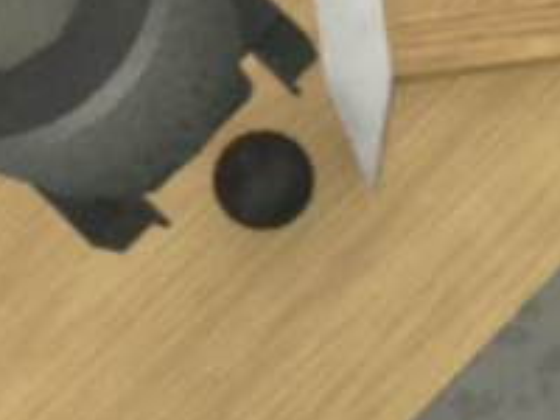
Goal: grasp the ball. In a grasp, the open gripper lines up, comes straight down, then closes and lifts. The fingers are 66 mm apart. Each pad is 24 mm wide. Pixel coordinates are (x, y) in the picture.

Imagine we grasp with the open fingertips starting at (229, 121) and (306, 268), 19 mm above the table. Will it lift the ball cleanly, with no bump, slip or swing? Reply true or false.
true
